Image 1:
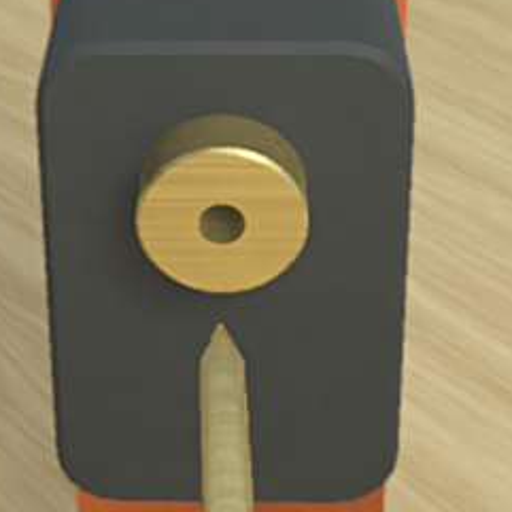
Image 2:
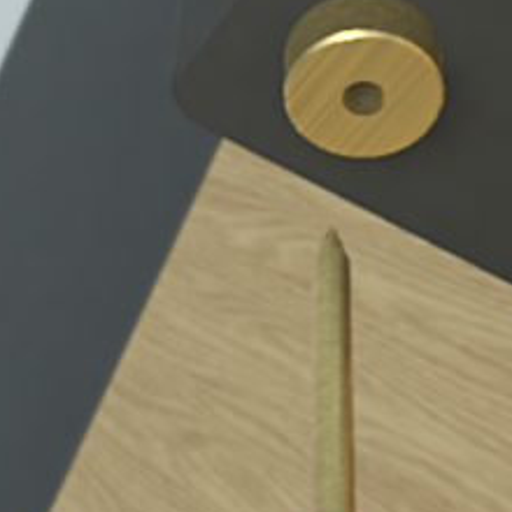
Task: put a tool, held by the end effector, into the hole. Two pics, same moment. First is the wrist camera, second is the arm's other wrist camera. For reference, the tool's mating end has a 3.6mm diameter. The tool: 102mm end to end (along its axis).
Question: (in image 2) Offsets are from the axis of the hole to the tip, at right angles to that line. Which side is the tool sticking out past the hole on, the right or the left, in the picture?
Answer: left
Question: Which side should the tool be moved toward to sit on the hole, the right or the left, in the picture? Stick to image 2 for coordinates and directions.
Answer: right
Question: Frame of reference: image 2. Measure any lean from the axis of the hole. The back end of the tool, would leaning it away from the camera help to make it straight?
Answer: Yes
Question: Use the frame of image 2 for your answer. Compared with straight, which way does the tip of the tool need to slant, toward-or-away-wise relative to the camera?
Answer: Toward the camera
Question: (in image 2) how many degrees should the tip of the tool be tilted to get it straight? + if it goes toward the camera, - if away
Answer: +2°
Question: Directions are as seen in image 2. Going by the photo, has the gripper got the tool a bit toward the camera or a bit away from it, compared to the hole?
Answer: A bit toward the camera, 2.5 mm.
